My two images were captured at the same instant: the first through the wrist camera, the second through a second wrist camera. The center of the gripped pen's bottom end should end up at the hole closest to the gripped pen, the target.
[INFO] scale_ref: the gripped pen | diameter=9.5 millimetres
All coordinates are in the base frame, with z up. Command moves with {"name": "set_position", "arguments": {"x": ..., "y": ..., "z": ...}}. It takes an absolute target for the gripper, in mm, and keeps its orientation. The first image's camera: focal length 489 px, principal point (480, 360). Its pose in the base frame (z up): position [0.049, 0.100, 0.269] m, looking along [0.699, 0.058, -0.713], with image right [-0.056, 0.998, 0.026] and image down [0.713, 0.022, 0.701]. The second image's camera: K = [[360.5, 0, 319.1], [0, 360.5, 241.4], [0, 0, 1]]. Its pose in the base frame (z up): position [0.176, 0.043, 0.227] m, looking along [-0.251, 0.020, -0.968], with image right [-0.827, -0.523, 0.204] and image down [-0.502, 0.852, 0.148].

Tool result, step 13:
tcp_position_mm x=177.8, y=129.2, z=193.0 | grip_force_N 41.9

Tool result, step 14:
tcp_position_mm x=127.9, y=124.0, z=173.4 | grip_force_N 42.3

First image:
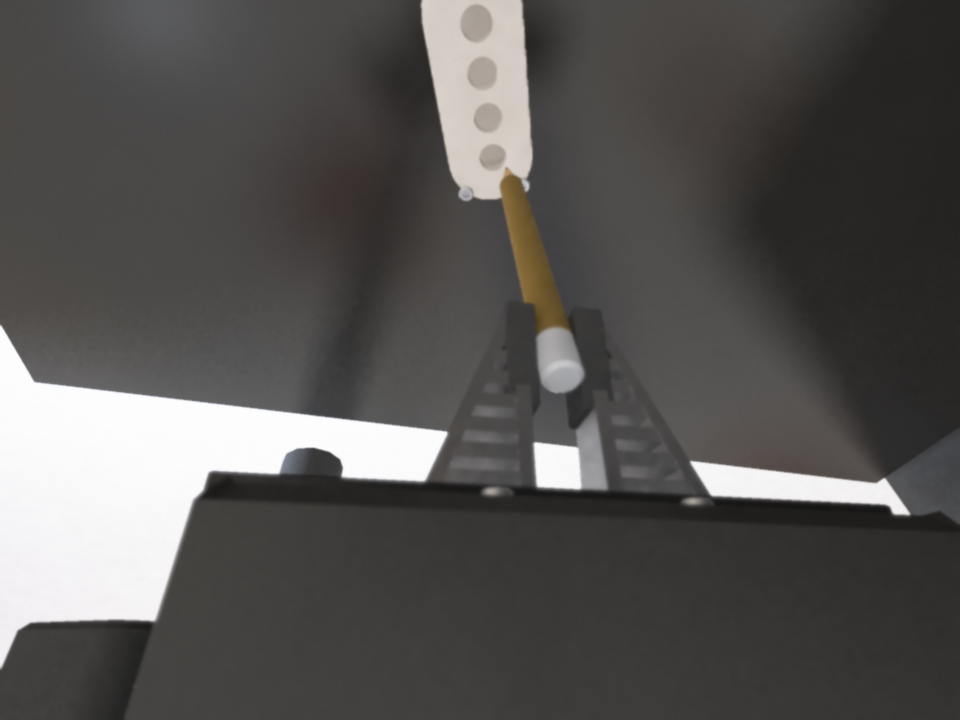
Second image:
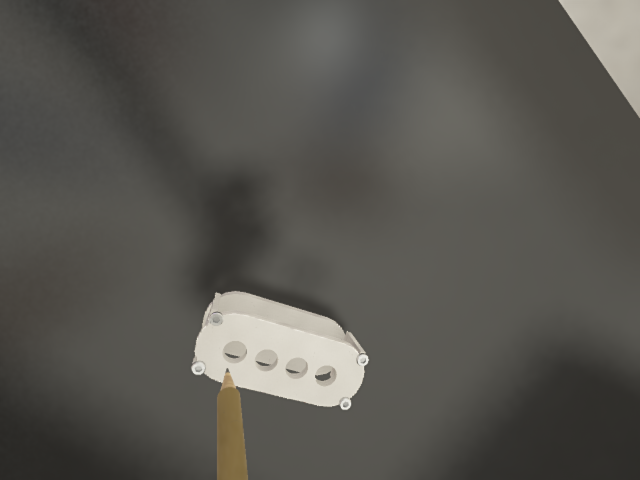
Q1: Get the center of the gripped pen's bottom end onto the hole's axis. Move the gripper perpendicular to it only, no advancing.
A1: {"name": "set_position", "arguments": {"x": 127.2, "y": 118.5, "z": 173.4}}

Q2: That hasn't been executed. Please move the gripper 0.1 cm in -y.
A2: {"name": "set_position", "arguments": {"x": 127.9, "y": 123.0, "z": 173.4}}
